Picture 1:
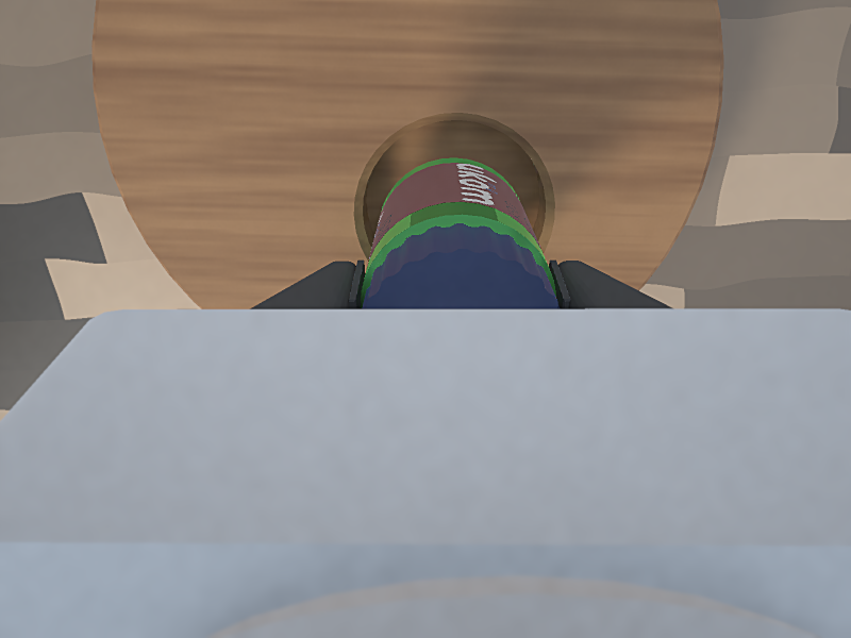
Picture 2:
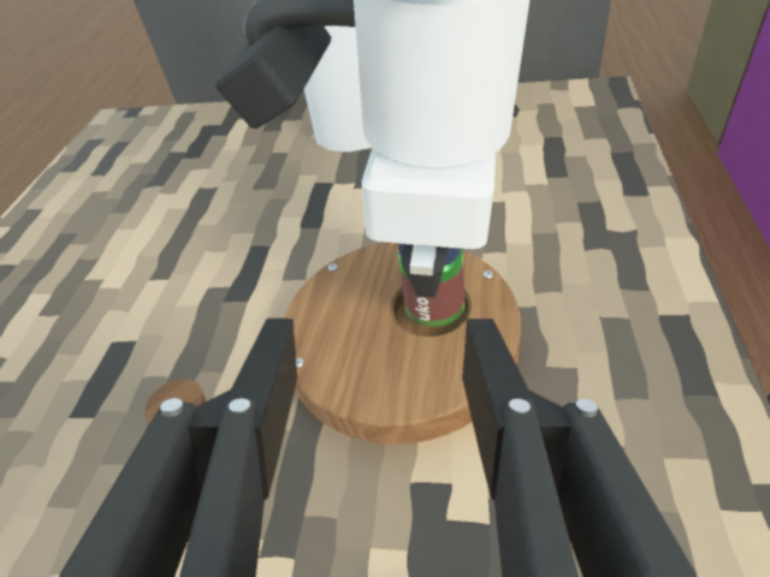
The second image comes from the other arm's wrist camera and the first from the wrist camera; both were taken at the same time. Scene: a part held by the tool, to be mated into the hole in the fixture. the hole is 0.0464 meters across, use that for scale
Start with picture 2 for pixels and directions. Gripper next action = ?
It's lined up and straight, so guide it straight in.
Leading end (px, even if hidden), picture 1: (451, 228)
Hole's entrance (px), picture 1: (454, 217)
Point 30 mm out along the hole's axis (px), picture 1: (458, 263)
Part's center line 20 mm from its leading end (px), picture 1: (453, 258)
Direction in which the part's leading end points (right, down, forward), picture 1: [0.01, -0.46, 0.89]
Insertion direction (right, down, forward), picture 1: [0.01, -0.47, 0.88]
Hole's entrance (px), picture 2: (430, 305)
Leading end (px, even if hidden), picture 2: (435, 305)
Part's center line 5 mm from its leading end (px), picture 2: (434, 300)
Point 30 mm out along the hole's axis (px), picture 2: (427, 270)
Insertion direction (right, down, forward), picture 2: [0.12, 0.69, 0.71]
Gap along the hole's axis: 0 mm
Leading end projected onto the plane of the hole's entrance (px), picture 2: (435, 306)
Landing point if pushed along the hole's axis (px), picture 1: (451, 228)
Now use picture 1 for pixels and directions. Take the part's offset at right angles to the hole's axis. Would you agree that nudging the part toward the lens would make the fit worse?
No
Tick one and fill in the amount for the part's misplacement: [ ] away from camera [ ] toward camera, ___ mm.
Away from camera, 3 mm
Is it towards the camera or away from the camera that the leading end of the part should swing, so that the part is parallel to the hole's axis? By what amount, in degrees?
0°
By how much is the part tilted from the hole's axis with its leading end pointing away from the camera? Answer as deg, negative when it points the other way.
0
